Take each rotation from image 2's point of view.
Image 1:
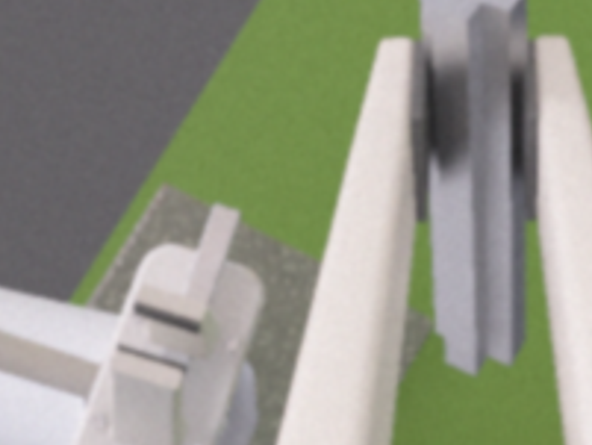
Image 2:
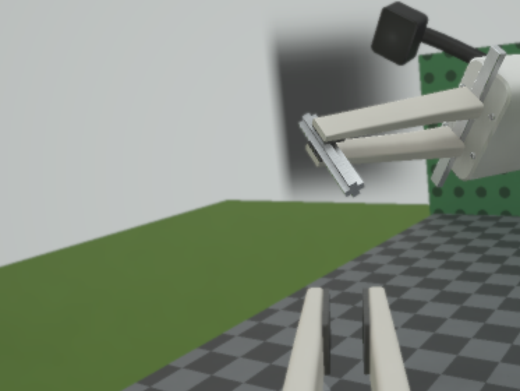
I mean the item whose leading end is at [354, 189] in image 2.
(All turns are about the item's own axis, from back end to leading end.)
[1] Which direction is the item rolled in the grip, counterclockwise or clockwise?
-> Counterclockwise
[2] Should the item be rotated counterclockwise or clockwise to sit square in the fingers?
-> Clockwise
